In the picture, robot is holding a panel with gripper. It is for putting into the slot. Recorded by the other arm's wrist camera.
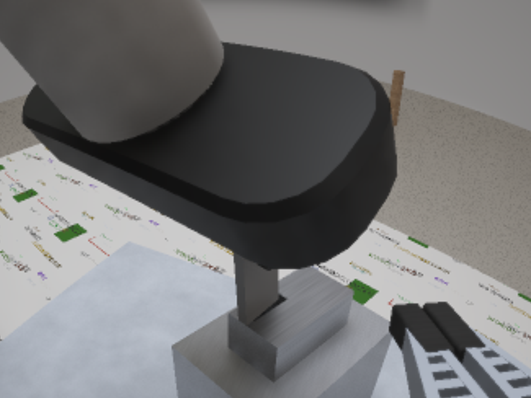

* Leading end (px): (258, 309)
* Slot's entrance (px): (266, 306)
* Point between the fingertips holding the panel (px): (257, 255)
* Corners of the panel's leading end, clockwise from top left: (238, 320), (269, 294), (278, 299), (246, 326)
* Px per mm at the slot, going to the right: 1.7
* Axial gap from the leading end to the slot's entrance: 1.6 mm
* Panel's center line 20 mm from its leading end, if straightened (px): (260, 281)
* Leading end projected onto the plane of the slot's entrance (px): (258, 311)

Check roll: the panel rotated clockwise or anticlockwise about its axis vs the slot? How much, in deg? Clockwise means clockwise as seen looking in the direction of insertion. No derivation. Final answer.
3 deg anticlockwise

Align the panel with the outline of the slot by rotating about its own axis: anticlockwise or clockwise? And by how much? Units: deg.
3 deg clockwise

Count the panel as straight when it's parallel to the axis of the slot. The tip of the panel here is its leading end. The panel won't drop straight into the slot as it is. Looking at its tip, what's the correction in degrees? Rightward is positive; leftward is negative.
-4°

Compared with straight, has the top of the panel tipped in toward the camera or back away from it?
It has tipped 5 degrees in toward the camera.

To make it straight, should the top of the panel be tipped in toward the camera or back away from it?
It should be tipped 5 degrees back away from the camera.

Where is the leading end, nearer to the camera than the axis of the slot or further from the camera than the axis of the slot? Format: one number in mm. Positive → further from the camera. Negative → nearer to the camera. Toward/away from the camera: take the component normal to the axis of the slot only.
-5.4

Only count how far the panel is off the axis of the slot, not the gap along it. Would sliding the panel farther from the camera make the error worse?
No
